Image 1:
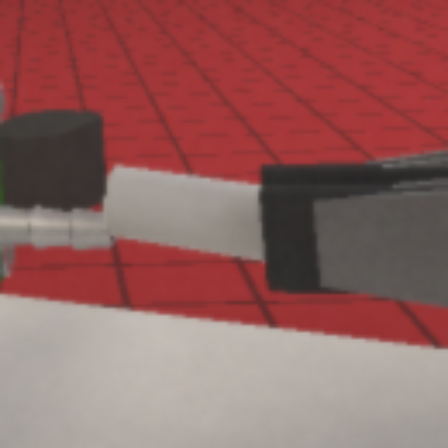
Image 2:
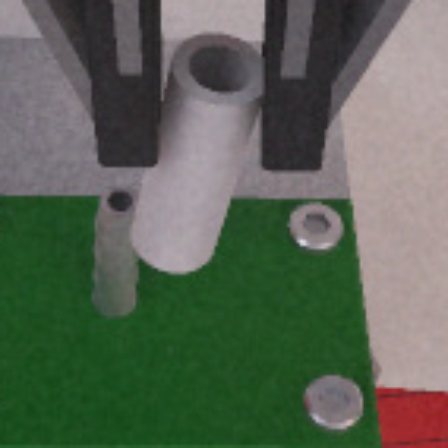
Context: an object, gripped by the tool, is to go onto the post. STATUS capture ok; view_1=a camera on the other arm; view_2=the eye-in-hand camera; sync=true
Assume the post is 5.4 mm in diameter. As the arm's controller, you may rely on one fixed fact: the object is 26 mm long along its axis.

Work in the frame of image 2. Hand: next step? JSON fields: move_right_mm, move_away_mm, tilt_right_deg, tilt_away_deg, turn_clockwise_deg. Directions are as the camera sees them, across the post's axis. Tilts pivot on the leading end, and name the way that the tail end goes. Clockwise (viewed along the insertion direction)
{"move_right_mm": -5.9, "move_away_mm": 5.0, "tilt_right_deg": -5, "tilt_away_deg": -6, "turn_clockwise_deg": 0}

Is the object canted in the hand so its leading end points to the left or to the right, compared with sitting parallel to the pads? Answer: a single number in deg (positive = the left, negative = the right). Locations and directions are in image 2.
10
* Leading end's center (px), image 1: (112, 200)
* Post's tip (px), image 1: (112, 230)
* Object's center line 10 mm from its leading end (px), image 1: (189, 212)
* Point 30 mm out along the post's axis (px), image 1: (347, 240)
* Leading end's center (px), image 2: (172, 238)
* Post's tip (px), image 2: (120, 200)
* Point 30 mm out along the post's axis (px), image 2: (130, 23)
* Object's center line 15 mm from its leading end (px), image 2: (198, 148)
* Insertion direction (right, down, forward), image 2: [-0.05, 0.60, 0.80]
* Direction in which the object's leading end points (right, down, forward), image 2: [-0.15, 0.66, 0.73]
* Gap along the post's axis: 1.5 mm
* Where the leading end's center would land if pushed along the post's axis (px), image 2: (172, 246)
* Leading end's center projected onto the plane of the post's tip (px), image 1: (101, 200)

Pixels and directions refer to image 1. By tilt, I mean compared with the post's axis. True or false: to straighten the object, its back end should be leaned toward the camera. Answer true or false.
false

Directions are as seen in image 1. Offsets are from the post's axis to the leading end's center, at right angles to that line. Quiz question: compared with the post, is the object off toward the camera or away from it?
Toward it

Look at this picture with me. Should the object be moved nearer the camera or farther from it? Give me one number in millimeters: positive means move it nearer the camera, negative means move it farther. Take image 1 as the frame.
-6.7 mm

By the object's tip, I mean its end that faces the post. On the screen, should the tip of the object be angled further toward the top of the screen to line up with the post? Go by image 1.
No

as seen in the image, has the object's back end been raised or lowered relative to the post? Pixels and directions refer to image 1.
it's been lowered.
